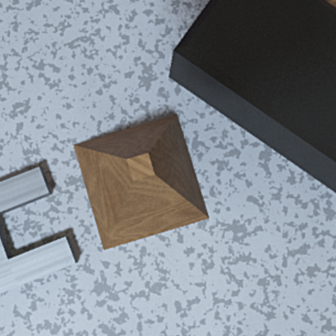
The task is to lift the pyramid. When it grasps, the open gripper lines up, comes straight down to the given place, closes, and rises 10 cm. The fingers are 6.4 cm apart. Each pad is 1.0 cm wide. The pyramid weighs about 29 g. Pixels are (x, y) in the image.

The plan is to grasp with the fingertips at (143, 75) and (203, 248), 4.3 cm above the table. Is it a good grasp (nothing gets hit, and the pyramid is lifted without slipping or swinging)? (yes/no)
yes
